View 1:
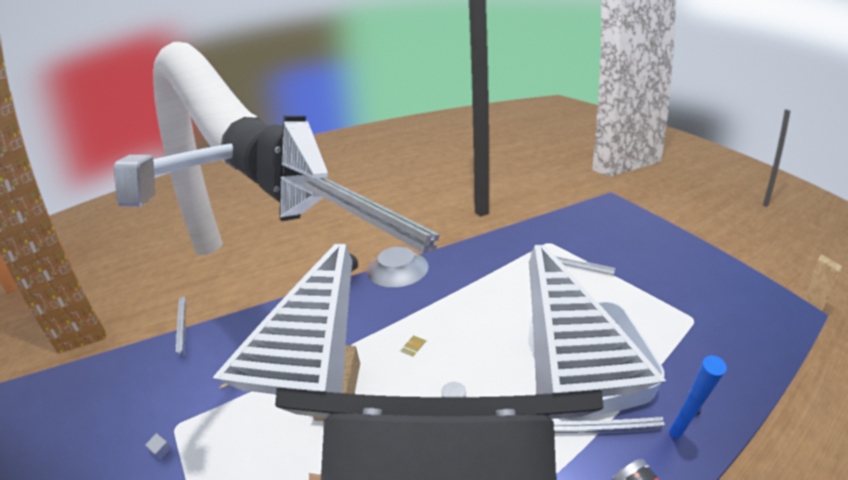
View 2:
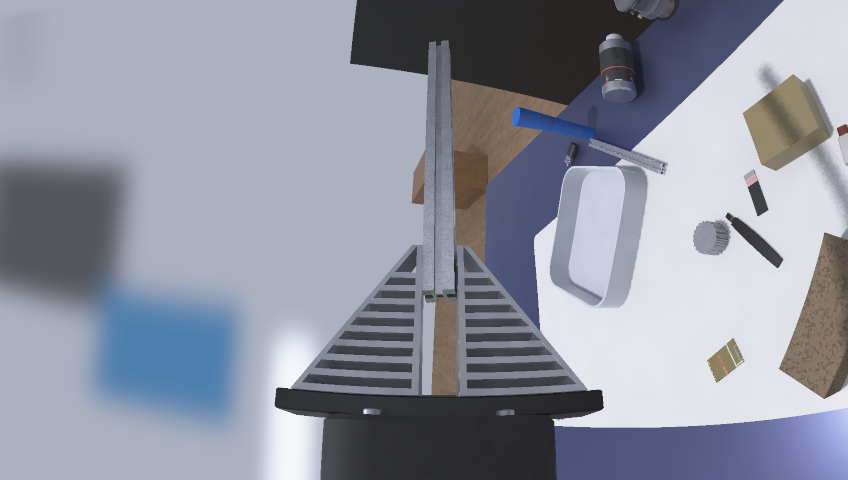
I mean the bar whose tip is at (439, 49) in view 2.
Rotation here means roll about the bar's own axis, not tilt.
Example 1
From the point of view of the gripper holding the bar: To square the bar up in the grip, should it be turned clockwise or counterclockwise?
clockwise
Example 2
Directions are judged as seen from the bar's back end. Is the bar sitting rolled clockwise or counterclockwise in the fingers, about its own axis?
counterclockwise
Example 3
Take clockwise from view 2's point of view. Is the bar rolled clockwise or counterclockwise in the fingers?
counterclockwise
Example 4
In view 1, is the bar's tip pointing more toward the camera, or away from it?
toward
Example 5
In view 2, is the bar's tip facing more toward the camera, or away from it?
away
